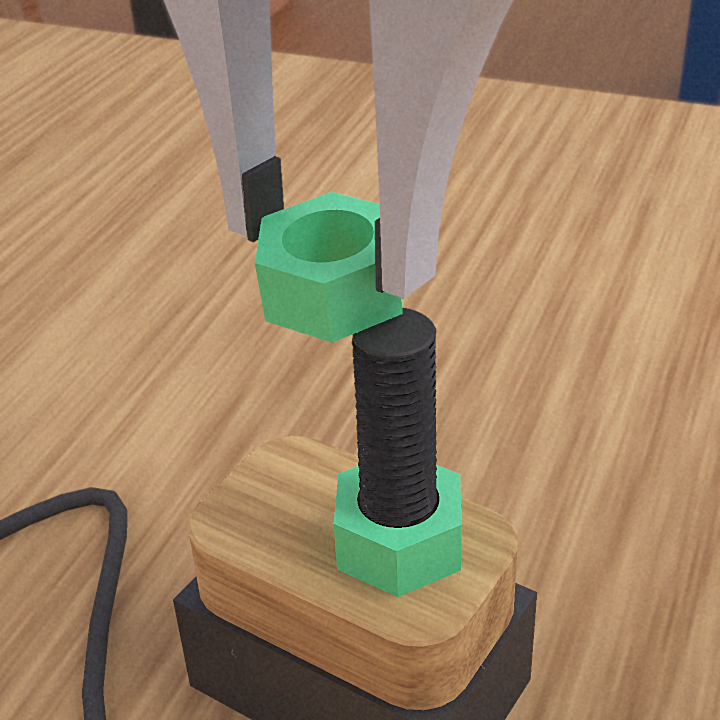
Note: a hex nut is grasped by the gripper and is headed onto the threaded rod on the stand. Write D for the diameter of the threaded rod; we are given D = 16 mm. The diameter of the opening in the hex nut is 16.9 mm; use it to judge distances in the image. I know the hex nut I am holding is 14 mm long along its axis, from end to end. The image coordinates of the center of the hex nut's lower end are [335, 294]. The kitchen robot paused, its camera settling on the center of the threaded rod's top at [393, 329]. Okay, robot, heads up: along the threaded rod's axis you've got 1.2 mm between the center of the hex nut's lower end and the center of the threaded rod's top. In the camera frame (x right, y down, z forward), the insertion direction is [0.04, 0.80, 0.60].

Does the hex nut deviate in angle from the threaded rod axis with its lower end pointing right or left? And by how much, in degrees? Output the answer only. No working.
Right, 3.0°
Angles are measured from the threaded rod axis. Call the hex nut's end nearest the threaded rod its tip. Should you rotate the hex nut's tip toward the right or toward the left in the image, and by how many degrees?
Toward the left, 3.0°
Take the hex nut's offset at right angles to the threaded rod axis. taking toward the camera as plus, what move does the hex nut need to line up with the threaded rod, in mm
+10.6 mm
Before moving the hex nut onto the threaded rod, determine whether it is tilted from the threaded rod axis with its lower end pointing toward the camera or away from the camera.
Away
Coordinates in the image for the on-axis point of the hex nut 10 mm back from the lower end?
[329, 251]
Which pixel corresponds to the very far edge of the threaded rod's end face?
[392, 307]
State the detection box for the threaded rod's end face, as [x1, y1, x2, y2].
[354, 307, 432, 352]
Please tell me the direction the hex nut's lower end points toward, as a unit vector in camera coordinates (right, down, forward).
[0.09, 0.76, 0.64]
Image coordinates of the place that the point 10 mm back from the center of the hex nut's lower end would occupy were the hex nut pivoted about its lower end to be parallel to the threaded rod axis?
[332, 249]
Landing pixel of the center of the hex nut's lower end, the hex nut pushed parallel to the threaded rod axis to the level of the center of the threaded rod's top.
[335, 299]
